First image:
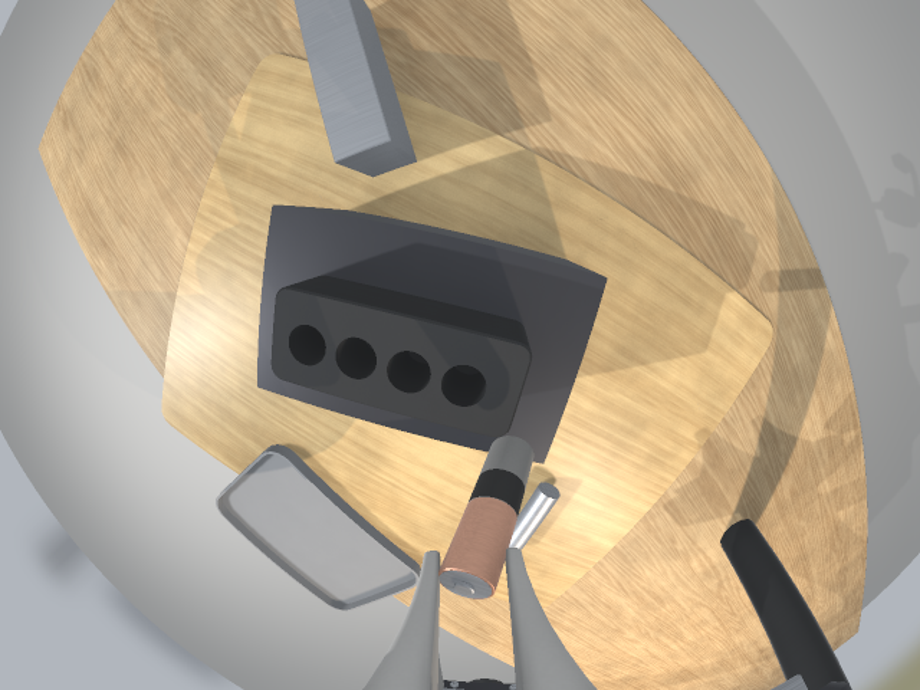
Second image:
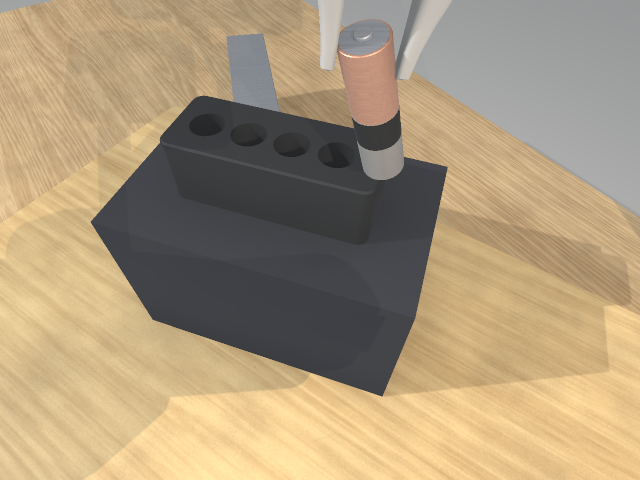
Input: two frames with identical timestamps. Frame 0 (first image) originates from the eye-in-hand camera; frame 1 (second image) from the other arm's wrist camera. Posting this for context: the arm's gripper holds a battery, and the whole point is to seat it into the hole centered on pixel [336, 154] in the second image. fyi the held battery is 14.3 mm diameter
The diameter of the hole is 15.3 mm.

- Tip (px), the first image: [512, 452]
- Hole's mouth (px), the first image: [463, 386]
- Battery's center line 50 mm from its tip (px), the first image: [465, 585]
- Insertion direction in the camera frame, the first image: [0.09, -0.29, 0.95]
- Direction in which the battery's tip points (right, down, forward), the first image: [0.31, -0.43, 0.85]
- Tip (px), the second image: [383, 164]
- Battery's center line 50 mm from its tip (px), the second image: [363, 36]
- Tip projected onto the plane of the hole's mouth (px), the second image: [378, 189]
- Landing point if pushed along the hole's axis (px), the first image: [511, 432]

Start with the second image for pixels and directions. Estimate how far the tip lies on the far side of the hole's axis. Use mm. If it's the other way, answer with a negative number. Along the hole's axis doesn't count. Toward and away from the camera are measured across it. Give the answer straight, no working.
-17

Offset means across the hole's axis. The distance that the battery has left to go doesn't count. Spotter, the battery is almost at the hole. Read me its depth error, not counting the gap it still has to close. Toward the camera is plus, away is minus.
+17 mm

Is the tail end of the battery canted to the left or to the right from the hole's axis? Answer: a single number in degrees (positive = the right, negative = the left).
-13

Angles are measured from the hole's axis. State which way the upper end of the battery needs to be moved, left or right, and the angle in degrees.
Right, 13 degrees

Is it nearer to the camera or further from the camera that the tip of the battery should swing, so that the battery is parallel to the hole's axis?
Nearer

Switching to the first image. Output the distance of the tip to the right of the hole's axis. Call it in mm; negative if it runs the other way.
17

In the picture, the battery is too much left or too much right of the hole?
Too much right

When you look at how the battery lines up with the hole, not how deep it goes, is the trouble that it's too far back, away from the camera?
Yes

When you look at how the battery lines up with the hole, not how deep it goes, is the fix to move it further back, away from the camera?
No
